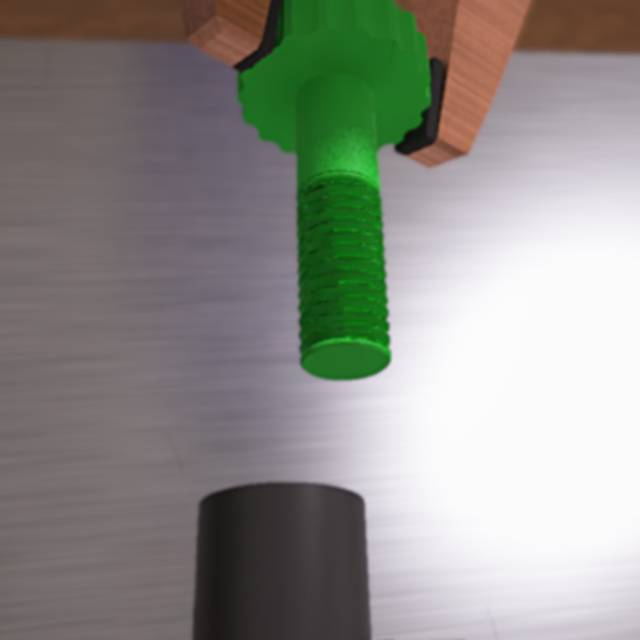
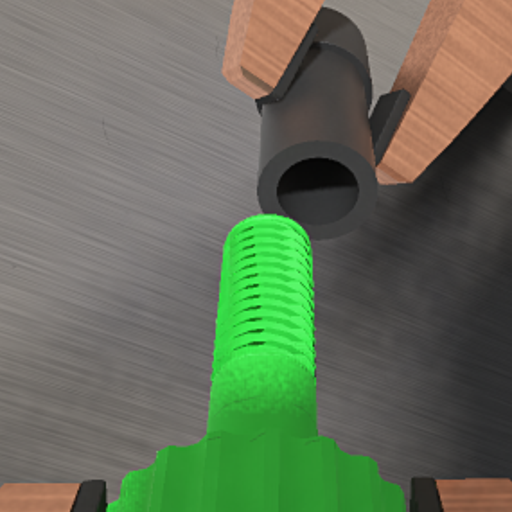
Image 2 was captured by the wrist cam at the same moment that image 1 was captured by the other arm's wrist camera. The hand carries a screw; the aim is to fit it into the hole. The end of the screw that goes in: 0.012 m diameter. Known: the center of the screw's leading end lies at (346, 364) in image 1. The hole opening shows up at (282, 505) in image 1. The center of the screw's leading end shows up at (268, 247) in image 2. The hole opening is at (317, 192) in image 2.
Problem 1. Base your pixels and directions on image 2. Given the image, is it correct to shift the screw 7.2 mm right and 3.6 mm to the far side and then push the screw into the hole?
Yes. It's already straight, so go ahead.
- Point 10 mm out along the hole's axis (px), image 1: (282, 421)
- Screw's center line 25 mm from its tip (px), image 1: (338, 198)
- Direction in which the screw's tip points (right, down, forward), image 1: [0.04, 0.88, -0.48]
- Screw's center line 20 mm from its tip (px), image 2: (264, 356)
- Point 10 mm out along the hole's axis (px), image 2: (319, 232)
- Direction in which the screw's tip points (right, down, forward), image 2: [-0.03, -0.50, 0.87]
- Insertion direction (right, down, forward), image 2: [-0.02, -0.50, 0.87]
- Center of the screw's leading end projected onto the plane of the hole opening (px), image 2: (270, 172)
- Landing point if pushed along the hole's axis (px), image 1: (351, 507)
